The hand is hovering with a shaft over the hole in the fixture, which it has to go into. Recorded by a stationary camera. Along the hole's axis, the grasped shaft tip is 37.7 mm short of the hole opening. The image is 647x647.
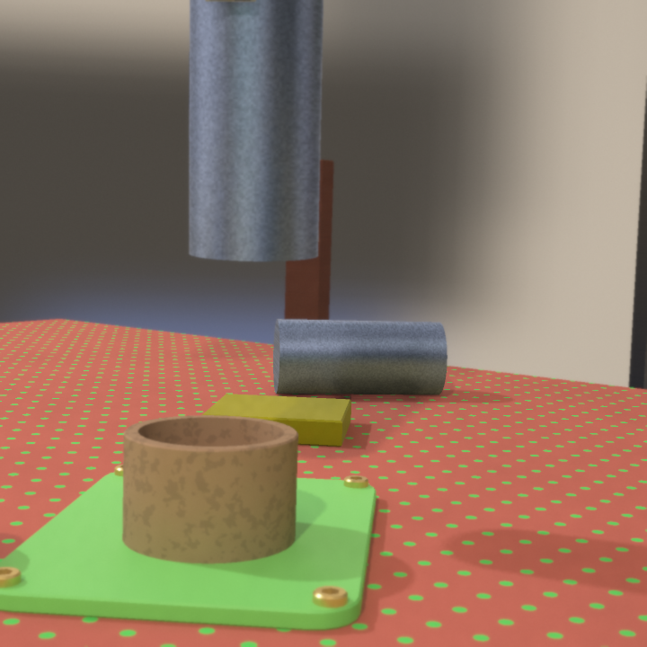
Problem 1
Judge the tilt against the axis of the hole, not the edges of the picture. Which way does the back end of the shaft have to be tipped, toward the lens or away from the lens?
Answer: Away from the lens
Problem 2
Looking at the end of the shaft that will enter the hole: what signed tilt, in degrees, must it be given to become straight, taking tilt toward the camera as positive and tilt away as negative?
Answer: 4°
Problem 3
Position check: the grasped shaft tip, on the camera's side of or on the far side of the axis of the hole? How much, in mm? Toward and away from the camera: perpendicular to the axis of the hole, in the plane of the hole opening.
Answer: 30.7 mm to the far side
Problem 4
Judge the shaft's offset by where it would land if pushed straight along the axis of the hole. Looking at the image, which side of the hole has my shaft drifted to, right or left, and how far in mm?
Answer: Right, 8.8 mm
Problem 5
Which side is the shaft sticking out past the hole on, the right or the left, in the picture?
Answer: right
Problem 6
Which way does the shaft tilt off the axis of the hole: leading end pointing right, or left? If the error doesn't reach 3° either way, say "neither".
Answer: neither
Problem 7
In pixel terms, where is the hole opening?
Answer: (211, 431)
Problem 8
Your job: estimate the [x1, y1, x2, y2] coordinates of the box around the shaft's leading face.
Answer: [189, 247, 318, 261]
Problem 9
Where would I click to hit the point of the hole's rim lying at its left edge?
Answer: (138, 430)
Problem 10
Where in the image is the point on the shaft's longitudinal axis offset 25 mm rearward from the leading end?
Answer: (255, 150)
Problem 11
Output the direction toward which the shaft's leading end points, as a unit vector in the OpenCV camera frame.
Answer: [-0.02, 0.99, 0.17]
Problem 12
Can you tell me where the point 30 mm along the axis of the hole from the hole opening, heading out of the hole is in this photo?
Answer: (214, 294)
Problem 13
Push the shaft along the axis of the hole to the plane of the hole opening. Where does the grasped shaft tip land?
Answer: (250, 406)
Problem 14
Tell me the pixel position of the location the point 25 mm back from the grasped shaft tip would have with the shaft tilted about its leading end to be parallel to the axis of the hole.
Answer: (256, 150)
